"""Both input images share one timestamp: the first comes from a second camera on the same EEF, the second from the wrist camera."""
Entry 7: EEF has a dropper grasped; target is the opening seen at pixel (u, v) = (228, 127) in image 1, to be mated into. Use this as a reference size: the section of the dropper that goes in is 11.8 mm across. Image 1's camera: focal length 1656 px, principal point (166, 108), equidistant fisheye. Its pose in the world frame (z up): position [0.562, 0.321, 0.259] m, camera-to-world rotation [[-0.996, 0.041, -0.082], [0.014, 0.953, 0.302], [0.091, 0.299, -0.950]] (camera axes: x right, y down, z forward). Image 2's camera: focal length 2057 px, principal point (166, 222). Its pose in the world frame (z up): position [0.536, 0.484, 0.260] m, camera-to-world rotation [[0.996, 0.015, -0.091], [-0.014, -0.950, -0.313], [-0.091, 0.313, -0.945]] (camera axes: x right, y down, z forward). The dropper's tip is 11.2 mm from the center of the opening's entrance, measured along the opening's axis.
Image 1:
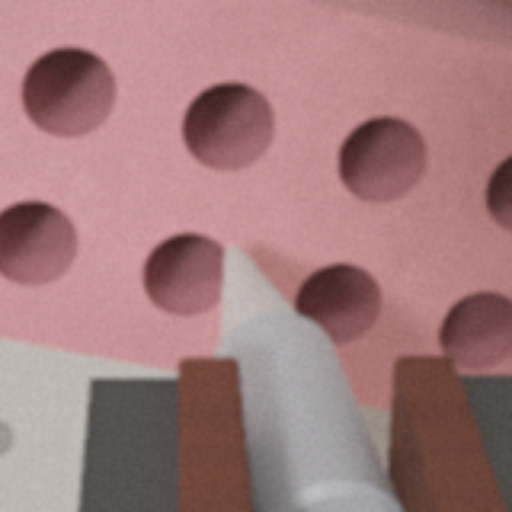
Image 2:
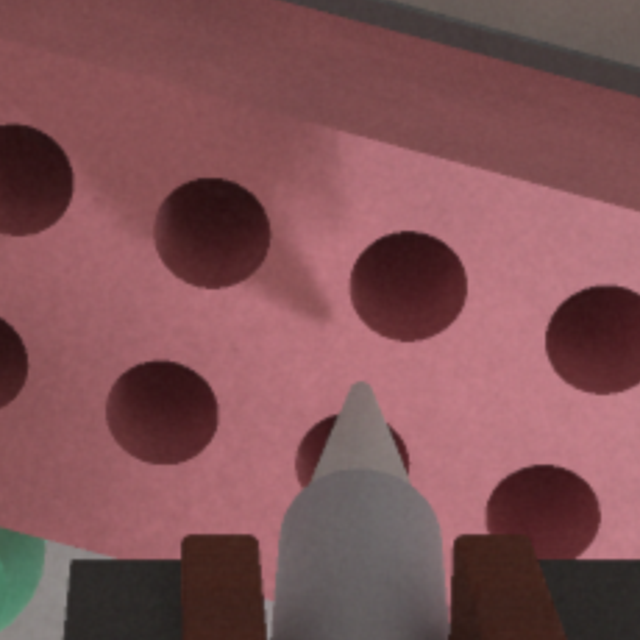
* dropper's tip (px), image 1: (234, 254)
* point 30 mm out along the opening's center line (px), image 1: (262, 208)
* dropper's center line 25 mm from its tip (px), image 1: (262, 338)
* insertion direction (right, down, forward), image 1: [-0.09, -0.30, 0.95]
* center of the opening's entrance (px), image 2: (352, 464)
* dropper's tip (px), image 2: (361, 391)
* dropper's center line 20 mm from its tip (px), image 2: (360, 476)
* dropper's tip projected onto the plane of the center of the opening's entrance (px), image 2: (361, 351)
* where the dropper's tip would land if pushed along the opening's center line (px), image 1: (223, 222)

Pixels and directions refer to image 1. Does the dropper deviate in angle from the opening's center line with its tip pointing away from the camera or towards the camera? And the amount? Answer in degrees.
0°

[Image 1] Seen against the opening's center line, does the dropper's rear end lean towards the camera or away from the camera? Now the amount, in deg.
0°

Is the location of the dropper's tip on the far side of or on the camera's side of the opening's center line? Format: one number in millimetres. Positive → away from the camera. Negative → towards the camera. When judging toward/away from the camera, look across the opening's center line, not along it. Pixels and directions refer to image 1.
12.4

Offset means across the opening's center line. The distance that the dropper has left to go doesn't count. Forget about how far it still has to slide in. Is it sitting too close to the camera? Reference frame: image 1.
No

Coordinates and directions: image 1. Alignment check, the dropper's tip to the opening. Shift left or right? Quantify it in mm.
5.0 mm right

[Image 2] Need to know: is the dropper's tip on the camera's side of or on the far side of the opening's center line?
camera's side
